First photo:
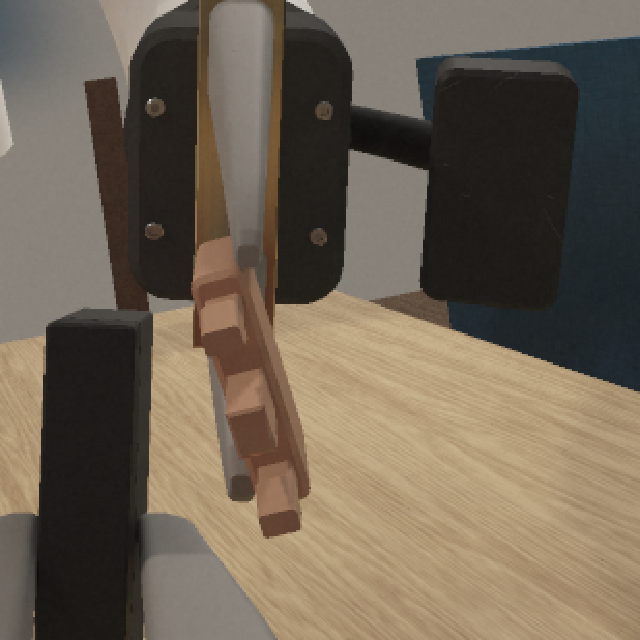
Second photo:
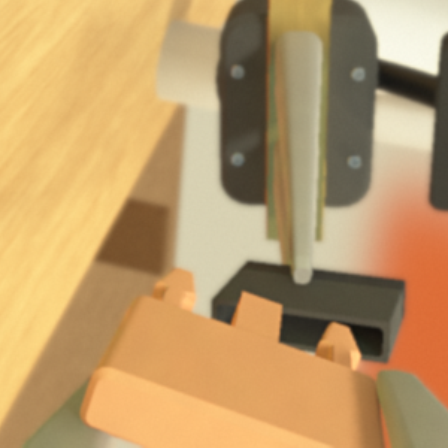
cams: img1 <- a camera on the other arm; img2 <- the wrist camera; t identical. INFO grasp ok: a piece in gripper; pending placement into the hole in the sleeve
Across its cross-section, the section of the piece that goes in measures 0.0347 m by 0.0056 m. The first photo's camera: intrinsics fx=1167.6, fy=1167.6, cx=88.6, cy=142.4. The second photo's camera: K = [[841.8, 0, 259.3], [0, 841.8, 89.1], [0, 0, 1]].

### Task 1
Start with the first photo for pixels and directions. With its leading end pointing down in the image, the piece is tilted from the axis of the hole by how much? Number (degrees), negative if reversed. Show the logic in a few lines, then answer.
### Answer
Leading end at (251,433)
30 mm back along its center line: (250,361)
If it were straight, that would be at (249,403)
The difference has a component of 42.5 px up in the image
At about 6.12 px/mm, that's 42.5 / 6.12 = 6.9 mm
Its back end leans asin(6.9 / 30) = 13° that way, so its leading end points down in the image
So: 13
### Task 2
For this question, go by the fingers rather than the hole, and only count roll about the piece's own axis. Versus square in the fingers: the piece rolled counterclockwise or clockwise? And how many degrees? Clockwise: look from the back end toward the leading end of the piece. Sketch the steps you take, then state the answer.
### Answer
Across its leading end, its midline runs from (232,438) to (270,428)
Square in the fingers, that would run from (231,432) to (271,434)
So it's rolled about 18° clockwise
So: 18° clockwise
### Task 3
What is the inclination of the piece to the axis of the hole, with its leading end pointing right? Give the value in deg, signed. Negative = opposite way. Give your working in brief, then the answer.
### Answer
Leading end at (251,433)
30 mm back along its center line: (250,361)
If it were straight, that would be at (249,403)
The difference has a component of 1.2 px right
At about 6.1 px/mm, that's 1.2 / 6.1 = 0.2 mm
Its back end leans asin(0.2 / 30) = 0° that way
So: 0
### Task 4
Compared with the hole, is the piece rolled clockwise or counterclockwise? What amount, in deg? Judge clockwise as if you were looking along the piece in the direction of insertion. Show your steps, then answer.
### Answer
Across its leading end, its midline runs from (232,438) to (270,428)
Matched to the hole, that would run from (231,432) to (271,434)
So it's rolled about 18° clockwise
So: 18° clockwise
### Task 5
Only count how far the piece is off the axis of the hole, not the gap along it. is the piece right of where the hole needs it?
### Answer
yes
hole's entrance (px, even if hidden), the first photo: (110,472)
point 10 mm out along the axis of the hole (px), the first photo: (119,456)
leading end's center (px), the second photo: (257,311)
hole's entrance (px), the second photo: (297,330)
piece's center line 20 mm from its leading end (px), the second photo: (247,369)
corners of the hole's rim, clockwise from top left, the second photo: (216,303), (384,327), (382,357), (216,332)
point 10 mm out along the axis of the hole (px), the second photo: (284,351)
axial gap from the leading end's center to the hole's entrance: 29.8 mm
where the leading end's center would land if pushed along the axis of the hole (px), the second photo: (301,253)
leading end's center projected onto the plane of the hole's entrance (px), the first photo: (253,476)
